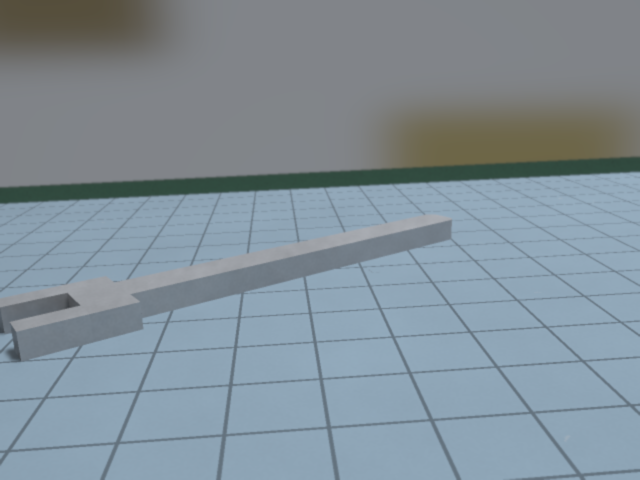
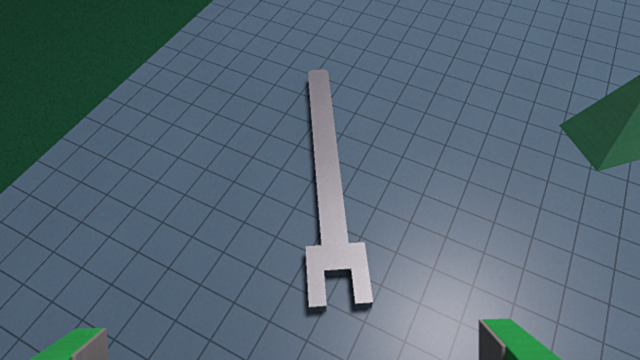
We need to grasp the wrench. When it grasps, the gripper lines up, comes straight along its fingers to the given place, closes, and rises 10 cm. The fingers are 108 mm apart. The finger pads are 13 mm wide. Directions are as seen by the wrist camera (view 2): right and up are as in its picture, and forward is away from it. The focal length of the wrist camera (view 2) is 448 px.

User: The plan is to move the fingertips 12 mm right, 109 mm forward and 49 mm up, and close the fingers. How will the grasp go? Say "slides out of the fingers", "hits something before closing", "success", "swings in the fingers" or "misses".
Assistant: success

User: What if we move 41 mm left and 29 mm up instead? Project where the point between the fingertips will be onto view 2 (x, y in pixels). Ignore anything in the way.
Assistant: (153, 246)

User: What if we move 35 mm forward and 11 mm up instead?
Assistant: (298, 280)

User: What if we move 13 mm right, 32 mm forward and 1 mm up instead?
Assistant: (334, 308)

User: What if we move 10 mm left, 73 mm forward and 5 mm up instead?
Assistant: (280, 273)
